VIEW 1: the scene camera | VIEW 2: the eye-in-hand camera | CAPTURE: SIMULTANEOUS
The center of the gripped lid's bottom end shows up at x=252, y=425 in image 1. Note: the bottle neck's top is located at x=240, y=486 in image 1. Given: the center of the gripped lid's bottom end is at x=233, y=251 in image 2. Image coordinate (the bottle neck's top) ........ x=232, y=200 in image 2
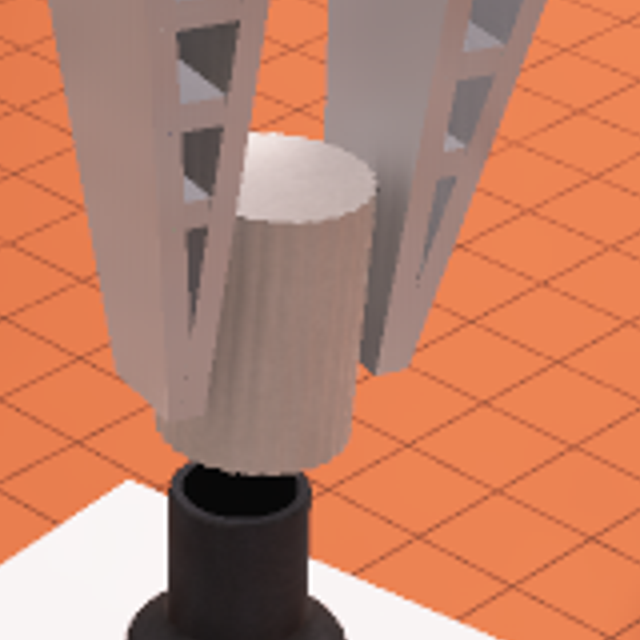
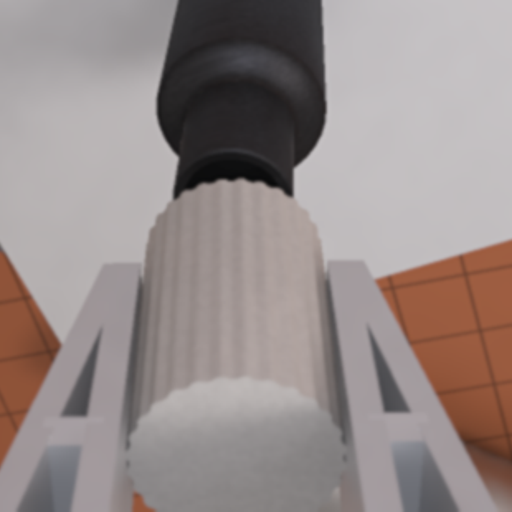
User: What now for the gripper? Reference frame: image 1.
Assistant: Tilt the gripped lid's rear end 3 degrees left, pivoting on its leading end. Move the gripped lid 1 mm left and 1 mm away from the camera. Then push it straight on.

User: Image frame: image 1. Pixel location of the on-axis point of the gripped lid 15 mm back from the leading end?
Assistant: x=264, y=292

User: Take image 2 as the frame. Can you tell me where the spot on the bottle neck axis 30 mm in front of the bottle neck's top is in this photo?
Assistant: x=214, y=404

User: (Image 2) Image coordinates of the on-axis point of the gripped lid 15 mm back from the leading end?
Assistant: x=235, y=353

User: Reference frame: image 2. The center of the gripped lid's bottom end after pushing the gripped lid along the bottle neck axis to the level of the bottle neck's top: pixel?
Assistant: x=237, y=208

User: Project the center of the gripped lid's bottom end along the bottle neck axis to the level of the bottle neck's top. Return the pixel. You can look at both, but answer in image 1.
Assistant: x=250, y=490
